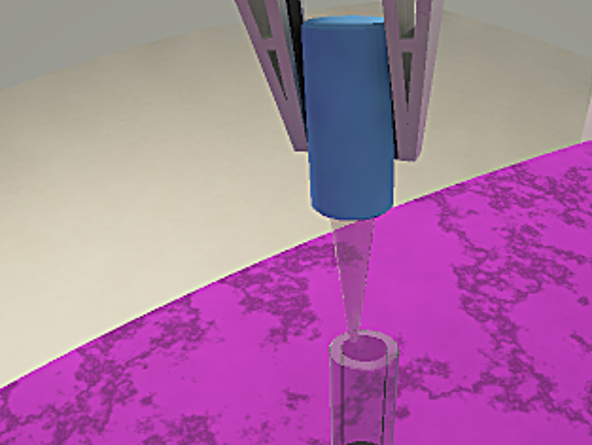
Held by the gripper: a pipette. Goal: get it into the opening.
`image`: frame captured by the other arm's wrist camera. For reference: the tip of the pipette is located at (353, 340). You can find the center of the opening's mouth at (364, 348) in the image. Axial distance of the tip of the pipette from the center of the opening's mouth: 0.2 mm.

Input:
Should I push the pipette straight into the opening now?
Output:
Not yet. Tilt the pipette's back end 3.1° further from the camera, pivoting on its tip. Move the pipette 3.1 mm to the right and 3.5 mm nearer to the camera. Then guide it straight in.
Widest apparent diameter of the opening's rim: 46 px
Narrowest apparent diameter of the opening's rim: 26 px
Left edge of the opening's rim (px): (341, 347)
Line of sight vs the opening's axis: 55.6°
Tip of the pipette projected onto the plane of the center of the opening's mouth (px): (353, 340)
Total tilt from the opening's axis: 3.1°
